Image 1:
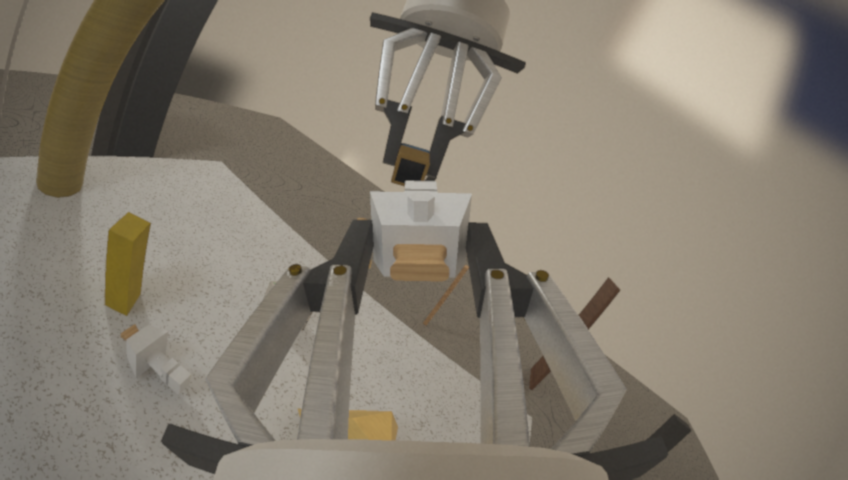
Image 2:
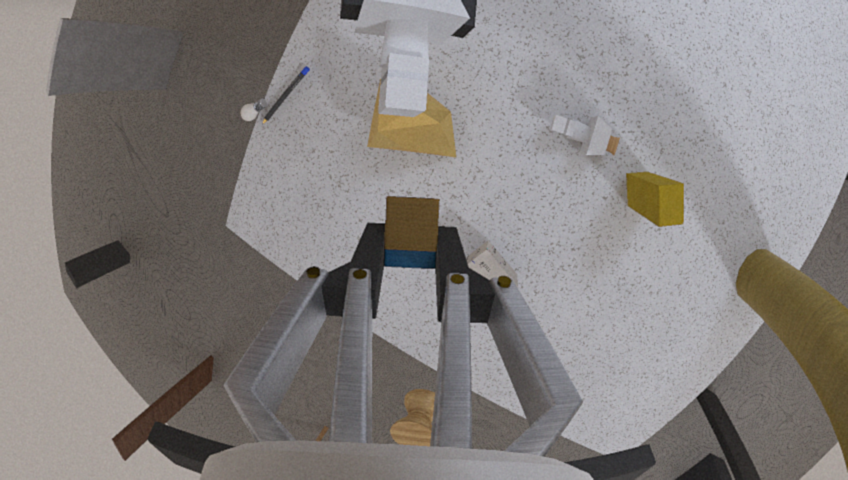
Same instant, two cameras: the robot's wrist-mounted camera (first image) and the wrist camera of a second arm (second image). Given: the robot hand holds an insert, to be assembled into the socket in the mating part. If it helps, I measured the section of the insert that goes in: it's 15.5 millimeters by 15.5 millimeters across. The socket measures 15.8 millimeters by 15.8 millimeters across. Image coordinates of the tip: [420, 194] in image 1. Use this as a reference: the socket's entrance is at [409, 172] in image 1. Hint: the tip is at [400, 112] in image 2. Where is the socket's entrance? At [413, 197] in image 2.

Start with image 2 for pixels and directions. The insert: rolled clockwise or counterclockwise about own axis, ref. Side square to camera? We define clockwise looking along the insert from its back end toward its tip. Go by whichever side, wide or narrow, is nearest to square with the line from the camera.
Counterclockwise
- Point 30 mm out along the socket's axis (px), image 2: [417, 122]
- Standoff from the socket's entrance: 33.5 mm
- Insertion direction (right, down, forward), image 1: [0.00, -0.53, 0.85]
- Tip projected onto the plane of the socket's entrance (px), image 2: [396, 196]
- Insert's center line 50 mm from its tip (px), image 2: [409, 2]

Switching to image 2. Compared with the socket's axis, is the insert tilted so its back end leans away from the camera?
No

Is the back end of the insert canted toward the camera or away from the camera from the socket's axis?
Toward
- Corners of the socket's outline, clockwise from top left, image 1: [401, 157], [426, 164], [418, 187], [394, 180]
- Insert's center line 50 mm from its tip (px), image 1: [420, 241]
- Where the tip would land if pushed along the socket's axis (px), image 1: [421, 172]
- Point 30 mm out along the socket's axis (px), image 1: [407, 192]

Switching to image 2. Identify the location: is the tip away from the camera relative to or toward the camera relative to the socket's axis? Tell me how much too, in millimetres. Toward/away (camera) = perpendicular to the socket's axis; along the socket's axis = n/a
Toward, 1.9 mm

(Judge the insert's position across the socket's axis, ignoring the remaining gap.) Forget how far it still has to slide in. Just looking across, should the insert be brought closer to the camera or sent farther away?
farther away

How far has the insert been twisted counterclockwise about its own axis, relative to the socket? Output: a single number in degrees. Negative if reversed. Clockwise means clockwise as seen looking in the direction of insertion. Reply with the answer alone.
16

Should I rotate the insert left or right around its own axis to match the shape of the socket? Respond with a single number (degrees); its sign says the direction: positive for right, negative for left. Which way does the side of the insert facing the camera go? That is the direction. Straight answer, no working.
-16

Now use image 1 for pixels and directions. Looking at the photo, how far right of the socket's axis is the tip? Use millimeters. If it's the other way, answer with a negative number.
7.0

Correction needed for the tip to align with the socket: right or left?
Left
